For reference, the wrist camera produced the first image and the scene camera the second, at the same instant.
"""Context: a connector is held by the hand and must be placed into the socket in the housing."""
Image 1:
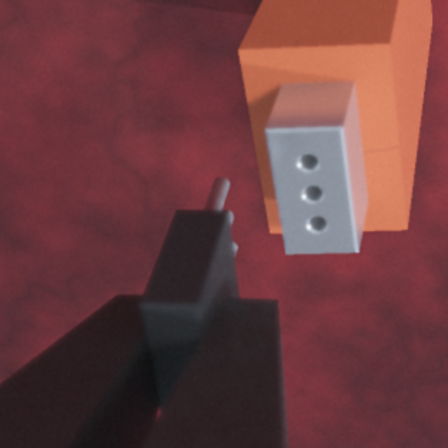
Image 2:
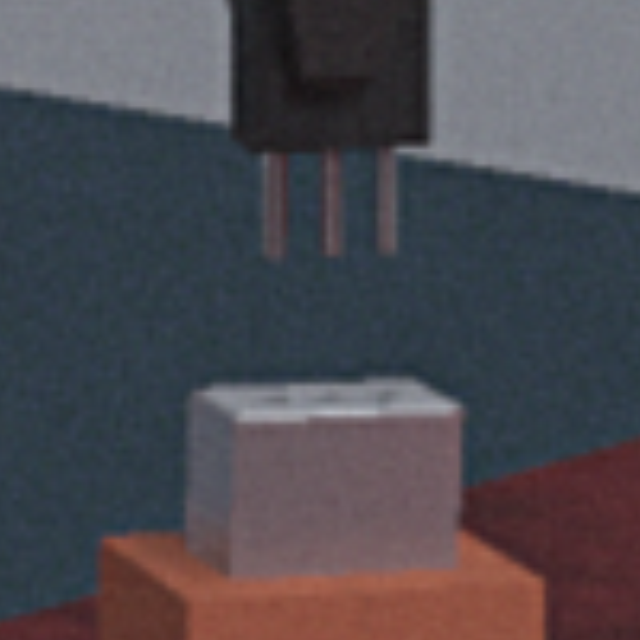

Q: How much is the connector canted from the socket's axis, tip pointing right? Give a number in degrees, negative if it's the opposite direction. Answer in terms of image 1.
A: -2.1
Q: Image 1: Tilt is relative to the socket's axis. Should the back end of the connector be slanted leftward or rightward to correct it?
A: It should be slanted leftward.
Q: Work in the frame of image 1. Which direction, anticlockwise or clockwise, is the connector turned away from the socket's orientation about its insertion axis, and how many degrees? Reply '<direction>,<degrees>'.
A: clockwise,3.9
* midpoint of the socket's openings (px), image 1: (313, 194)
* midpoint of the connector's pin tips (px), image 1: (225, 215)
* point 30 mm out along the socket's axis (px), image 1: (273, 338)
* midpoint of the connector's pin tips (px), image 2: (330, 253)
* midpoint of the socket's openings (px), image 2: (326, 397)
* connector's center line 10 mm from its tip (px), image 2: (331, 139)
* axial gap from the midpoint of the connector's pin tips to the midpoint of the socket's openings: 1.04 cm
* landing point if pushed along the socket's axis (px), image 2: (326, 372)
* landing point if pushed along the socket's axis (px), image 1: (242, 173)
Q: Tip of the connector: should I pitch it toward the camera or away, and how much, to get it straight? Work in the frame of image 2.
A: Toward, 2.1°
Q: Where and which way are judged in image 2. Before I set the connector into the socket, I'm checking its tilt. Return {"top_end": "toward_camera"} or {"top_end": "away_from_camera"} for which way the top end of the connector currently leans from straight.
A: {"top_end": "toward_camera"}
